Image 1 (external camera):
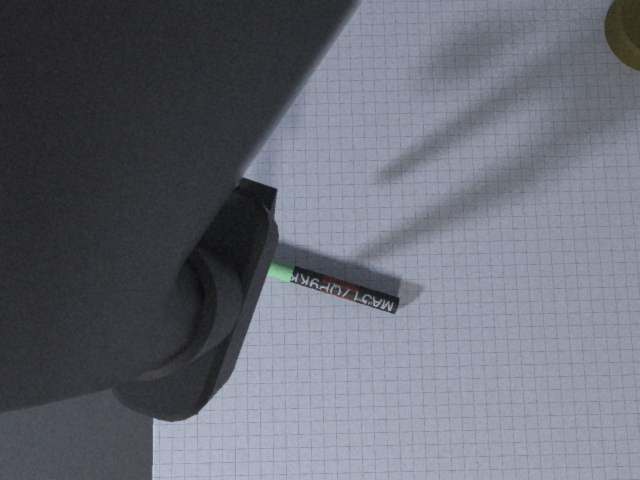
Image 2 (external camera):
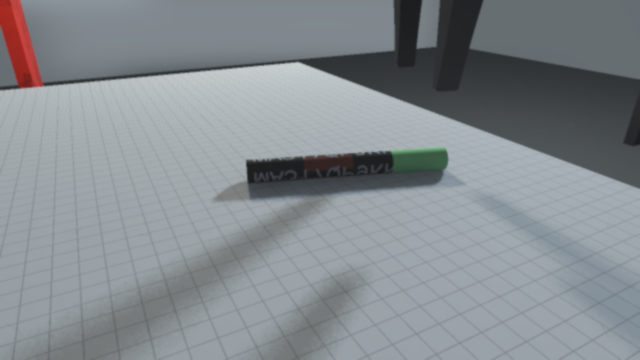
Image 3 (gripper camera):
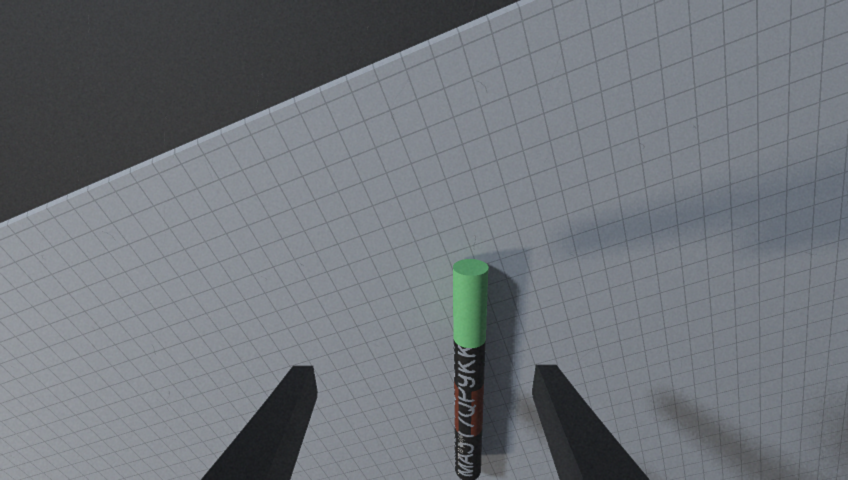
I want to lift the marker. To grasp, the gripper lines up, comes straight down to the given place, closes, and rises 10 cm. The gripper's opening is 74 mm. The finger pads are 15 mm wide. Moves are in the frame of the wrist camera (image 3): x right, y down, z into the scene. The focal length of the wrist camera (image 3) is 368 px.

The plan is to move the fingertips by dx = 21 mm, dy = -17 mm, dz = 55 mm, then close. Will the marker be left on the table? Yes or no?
No

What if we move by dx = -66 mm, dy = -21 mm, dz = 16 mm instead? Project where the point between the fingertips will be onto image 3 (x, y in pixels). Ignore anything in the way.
[252, 309]

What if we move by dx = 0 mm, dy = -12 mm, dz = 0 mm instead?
[424, 344]

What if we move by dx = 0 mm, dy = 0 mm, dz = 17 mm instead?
[424, 362]

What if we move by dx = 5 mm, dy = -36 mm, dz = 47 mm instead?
[436, 263]
